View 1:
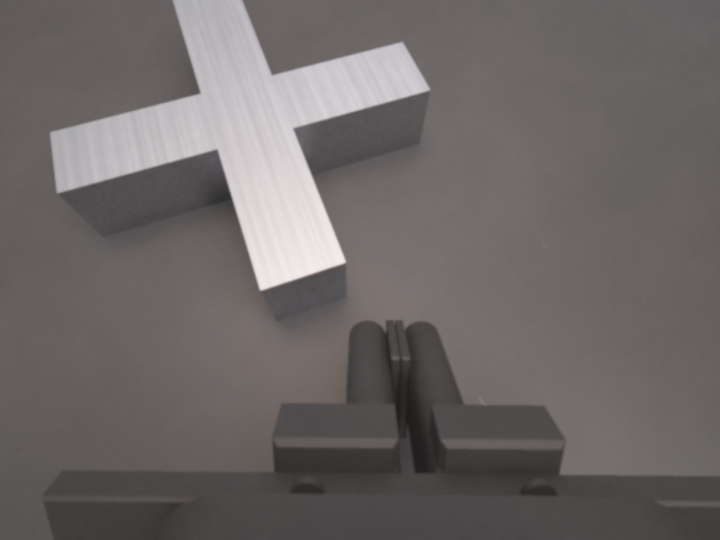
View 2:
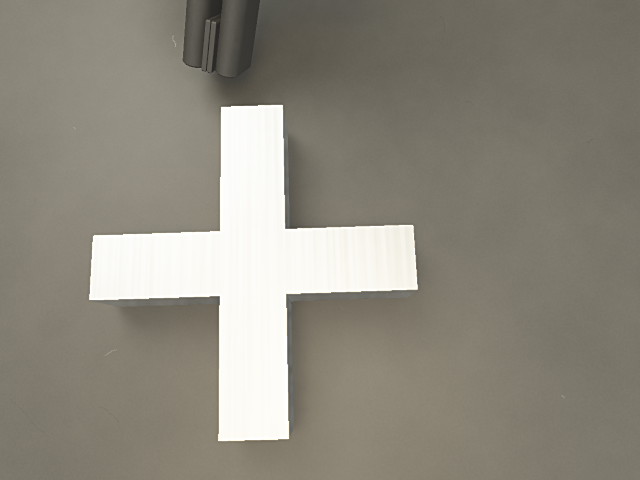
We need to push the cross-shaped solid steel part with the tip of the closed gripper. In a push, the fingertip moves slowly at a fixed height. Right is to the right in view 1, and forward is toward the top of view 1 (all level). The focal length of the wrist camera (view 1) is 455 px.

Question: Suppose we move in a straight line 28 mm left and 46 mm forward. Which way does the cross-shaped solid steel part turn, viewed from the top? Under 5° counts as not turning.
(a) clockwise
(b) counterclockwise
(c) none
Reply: c

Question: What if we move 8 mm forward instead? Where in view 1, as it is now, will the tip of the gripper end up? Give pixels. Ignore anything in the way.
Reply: (392, 328)
